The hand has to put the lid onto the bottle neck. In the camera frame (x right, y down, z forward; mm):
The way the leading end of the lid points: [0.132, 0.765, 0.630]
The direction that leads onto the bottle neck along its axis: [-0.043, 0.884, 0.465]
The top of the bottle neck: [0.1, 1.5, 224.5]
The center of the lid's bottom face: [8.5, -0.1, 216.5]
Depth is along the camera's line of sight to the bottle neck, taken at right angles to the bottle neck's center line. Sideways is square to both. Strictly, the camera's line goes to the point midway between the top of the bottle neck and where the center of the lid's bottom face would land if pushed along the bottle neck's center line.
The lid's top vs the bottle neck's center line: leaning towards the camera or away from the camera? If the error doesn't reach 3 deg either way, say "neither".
towards
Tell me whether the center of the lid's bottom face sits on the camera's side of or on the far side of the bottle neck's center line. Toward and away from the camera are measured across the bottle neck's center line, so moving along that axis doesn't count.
camera's side
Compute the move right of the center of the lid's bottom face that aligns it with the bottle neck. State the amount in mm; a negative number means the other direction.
-8
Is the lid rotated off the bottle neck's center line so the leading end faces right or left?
right
